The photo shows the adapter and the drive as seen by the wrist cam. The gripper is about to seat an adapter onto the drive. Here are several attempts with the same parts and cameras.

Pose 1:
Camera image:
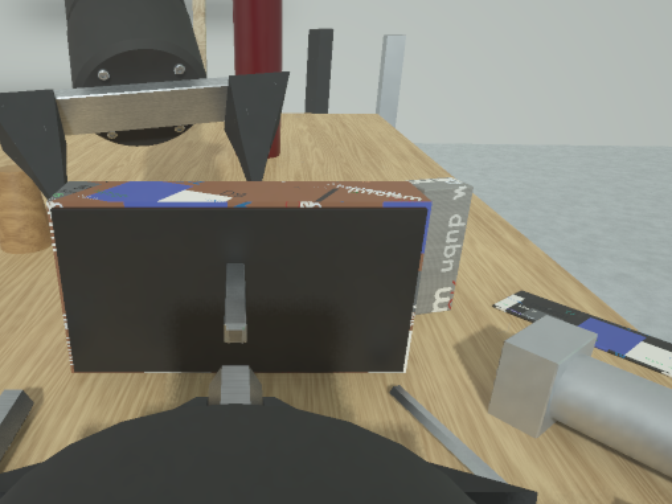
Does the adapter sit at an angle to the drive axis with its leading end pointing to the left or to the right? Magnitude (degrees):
0.0°
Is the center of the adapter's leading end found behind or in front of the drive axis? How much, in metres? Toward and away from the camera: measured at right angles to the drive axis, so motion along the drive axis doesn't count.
0.0000 m

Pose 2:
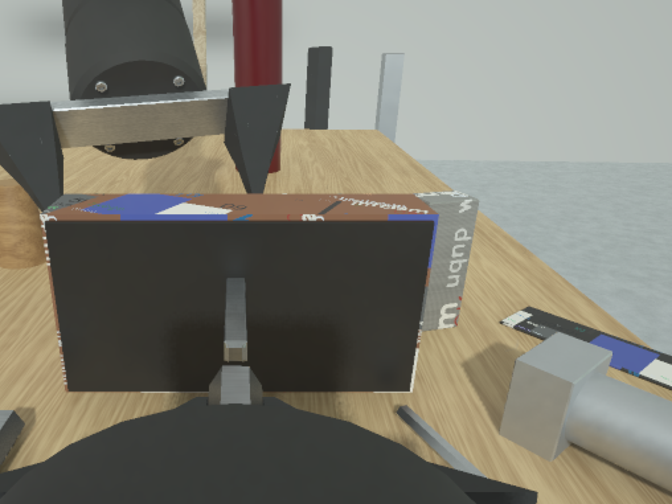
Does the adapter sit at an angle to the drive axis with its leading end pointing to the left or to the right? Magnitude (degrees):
Right, 0.1°
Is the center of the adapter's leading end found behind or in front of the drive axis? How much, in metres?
0.0000 m

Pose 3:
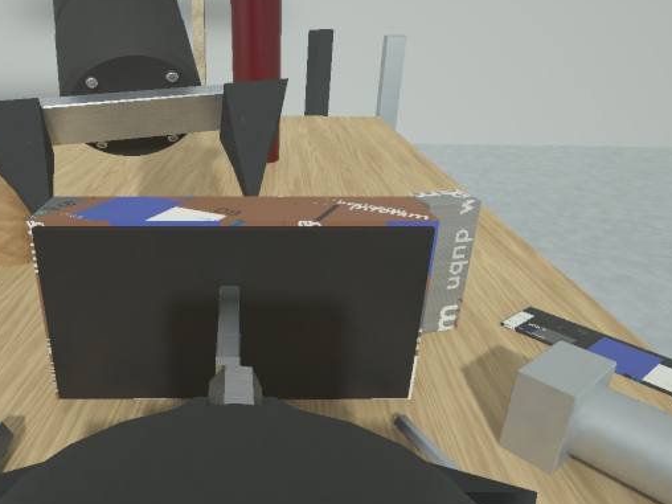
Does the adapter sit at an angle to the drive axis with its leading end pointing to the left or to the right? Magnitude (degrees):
0.0°
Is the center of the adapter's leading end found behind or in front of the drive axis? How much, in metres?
In front, 0.0021 m

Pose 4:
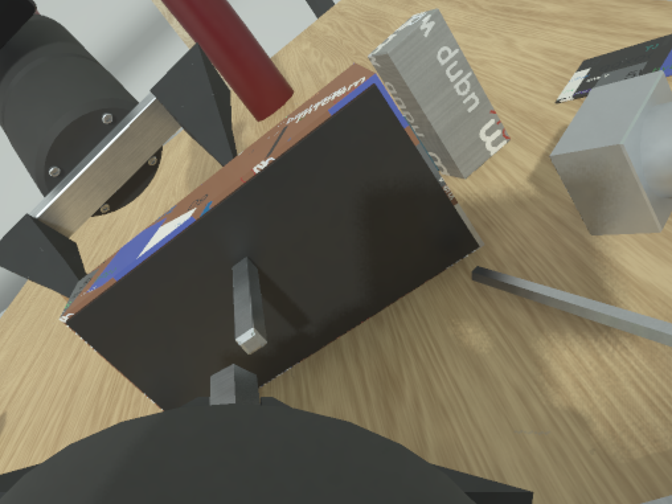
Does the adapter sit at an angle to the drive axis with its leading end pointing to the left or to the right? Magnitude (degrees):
Left, 0.7°
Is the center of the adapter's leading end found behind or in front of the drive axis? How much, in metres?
Behind, 0.0029 m

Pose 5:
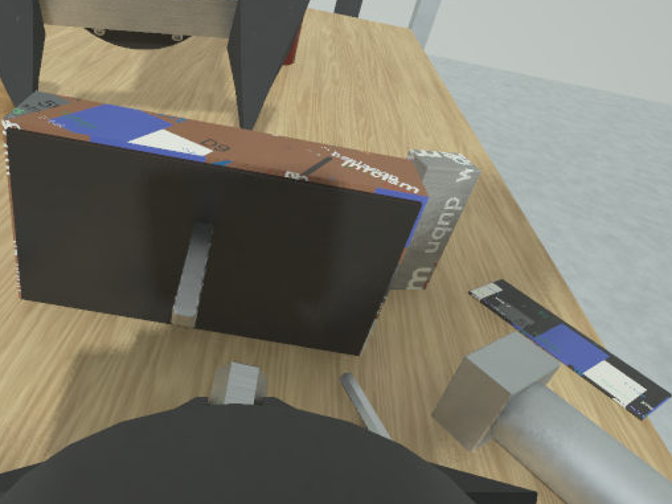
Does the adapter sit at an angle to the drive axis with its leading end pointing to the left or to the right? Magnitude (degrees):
Right, 3.3°

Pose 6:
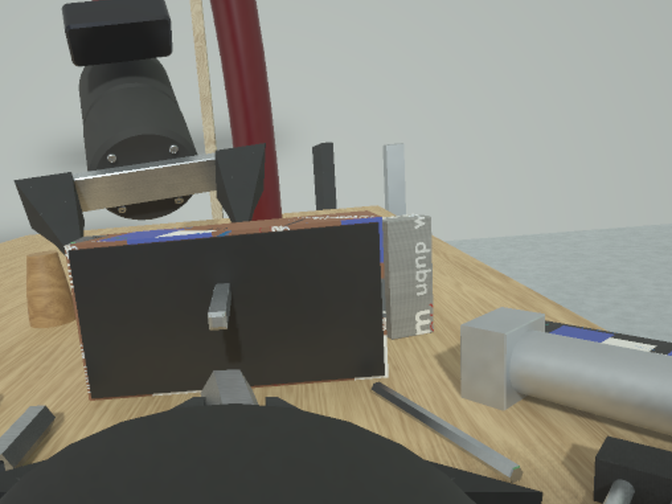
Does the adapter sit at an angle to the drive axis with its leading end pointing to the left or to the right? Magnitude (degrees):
Left, 8.7°
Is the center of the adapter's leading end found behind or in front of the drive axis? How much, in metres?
Behind, 0.0009 m

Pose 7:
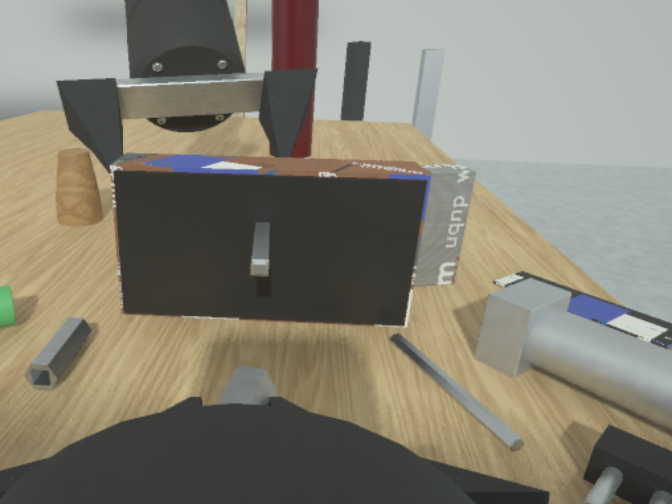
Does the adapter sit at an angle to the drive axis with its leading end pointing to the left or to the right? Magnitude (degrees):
Right, 10.2°
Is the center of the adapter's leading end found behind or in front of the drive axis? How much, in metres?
Behind, 0.0040 m

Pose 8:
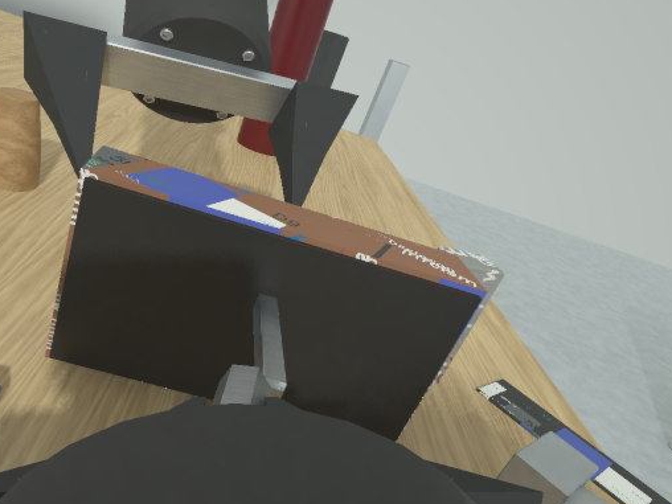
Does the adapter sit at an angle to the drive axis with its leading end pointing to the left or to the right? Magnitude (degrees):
Right, 8.8°
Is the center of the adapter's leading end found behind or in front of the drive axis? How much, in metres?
In front, 0.0042 m
